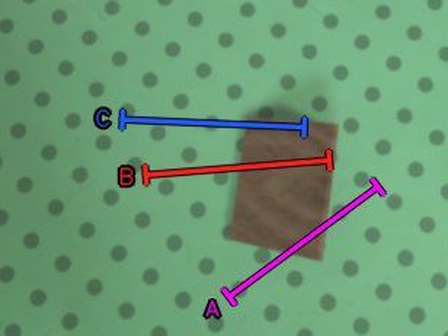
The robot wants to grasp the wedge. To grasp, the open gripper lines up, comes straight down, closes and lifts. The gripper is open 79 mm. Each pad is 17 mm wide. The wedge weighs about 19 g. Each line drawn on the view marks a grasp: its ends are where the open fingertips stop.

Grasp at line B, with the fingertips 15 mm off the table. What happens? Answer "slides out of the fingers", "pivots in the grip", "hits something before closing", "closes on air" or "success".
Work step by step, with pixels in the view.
Open fingertips: (145, 174) and (329, 160)
Way in: a finger hits the wedge at (332, 139).
Answer: hits something before closing
